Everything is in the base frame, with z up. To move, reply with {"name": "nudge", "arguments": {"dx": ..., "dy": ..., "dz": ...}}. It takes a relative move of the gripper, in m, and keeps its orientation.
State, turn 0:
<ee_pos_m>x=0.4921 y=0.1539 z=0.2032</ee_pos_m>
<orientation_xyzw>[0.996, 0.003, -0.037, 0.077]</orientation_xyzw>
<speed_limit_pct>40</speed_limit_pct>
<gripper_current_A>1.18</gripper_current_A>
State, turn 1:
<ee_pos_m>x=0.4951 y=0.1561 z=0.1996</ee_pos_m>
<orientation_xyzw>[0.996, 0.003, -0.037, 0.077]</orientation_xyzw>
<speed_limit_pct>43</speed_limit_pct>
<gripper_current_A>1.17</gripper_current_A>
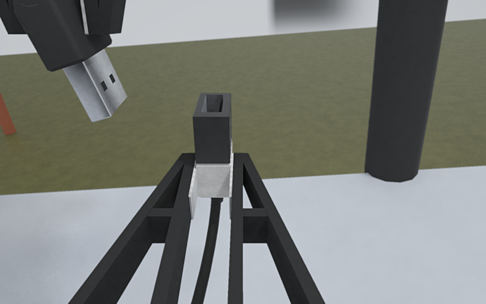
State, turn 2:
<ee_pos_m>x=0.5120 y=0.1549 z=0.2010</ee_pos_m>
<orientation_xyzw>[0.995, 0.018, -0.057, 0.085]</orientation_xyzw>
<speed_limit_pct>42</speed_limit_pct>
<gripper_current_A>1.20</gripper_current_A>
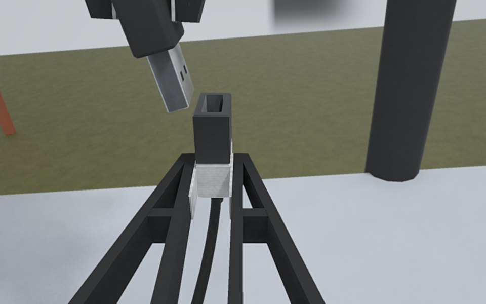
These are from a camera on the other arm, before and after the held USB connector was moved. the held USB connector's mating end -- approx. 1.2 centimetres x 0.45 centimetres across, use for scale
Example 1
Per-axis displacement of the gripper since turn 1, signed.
x=0.0169 y=-0.0012 z=0.0014

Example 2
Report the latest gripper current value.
1.20 A
